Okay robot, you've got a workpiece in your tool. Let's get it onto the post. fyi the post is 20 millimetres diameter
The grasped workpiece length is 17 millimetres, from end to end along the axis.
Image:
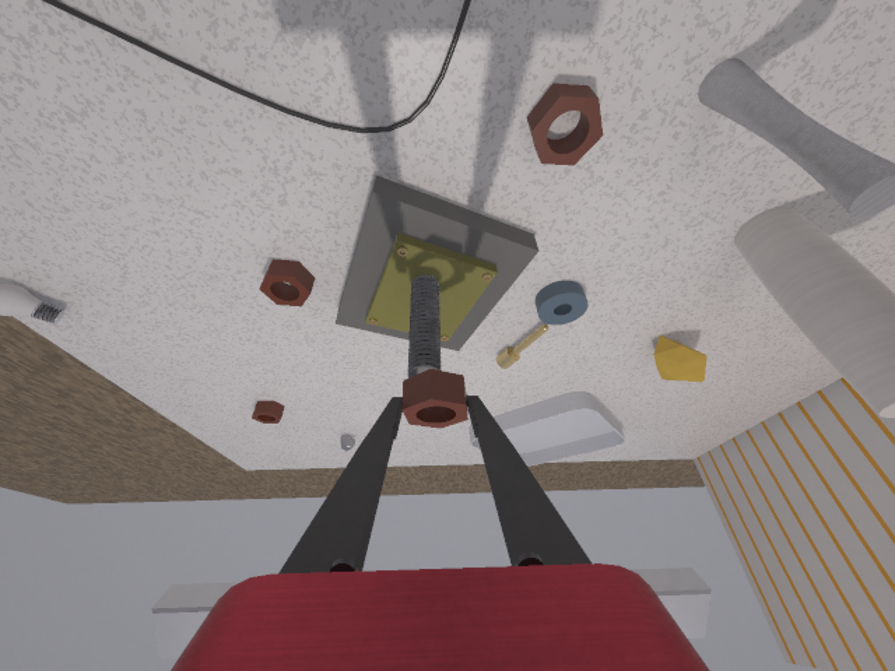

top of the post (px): (424, 376)
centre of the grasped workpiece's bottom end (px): (435, 385)
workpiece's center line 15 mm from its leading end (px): (436, 411)
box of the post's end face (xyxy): [408, 367, 440, 384]
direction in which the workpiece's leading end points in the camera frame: [-0.03, -0.79, 0.61]
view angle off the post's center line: 60°
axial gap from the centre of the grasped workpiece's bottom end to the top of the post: 8.4 mm
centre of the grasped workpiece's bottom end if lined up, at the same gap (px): (424, 389)
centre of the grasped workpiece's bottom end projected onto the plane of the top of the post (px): (435, 372)
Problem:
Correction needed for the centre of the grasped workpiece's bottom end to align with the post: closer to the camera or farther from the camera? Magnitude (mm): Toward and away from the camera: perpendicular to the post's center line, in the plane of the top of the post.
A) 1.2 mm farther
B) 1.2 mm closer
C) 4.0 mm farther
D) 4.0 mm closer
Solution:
C
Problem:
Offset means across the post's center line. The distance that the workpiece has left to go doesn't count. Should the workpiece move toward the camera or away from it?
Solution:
away
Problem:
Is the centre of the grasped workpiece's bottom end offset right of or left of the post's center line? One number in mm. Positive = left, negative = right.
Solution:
-6.1
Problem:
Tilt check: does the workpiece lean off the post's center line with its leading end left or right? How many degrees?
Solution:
0°
